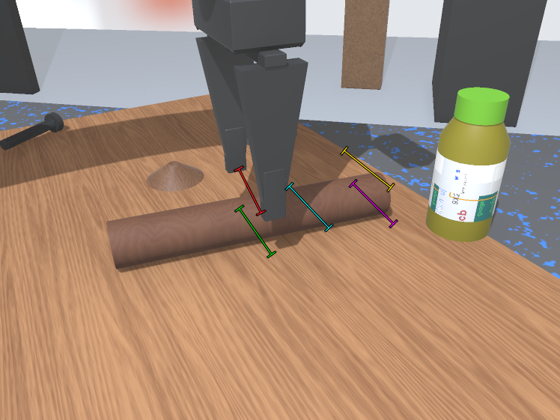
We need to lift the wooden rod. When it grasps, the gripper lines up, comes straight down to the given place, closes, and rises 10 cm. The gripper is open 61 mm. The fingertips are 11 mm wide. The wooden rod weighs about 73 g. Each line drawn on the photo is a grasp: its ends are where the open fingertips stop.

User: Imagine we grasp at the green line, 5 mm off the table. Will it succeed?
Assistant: Yes.
